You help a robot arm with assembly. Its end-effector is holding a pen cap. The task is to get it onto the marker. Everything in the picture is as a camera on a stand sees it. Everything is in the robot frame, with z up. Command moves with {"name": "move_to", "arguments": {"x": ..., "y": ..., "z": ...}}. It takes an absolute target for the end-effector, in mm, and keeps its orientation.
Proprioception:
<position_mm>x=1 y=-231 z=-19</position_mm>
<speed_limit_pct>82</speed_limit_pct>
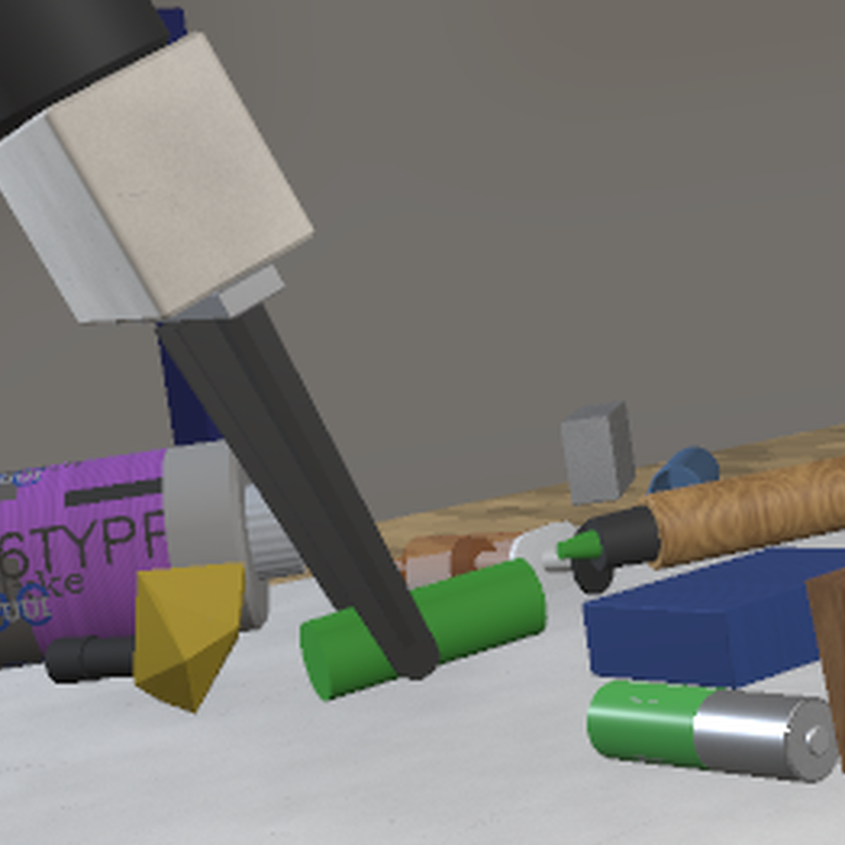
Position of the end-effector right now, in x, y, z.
x=1 y=-231 z=-19
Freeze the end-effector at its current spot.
{"name": "move_to", "arguments": {"x": 1, "y": -231, "z": -19}}
